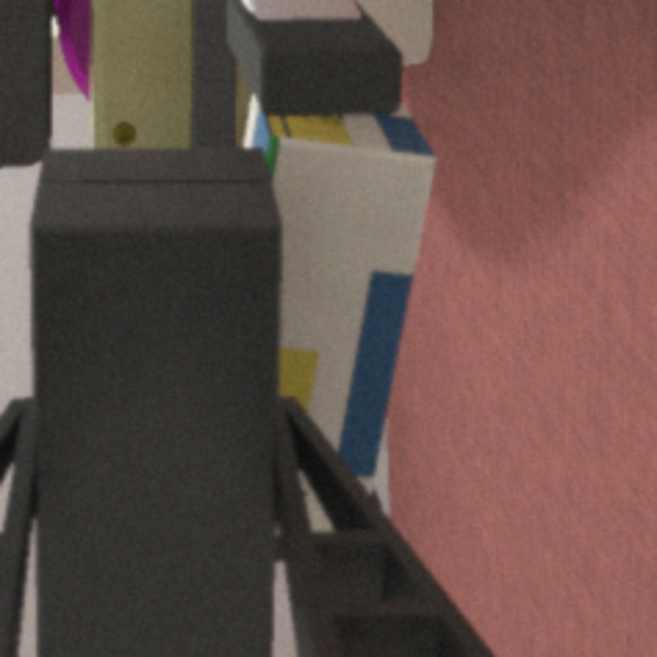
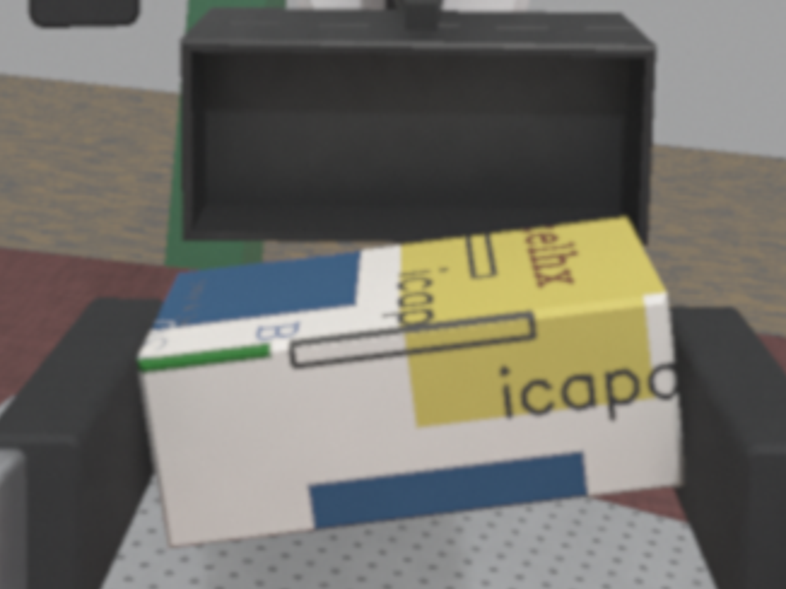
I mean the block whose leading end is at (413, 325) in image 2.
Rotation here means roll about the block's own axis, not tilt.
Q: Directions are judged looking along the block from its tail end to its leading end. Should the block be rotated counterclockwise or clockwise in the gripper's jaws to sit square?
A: clockwise
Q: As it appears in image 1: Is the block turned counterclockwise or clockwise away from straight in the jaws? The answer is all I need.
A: clockwise
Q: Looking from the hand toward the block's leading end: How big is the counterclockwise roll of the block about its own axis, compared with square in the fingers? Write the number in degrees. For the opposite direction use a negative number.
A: 8
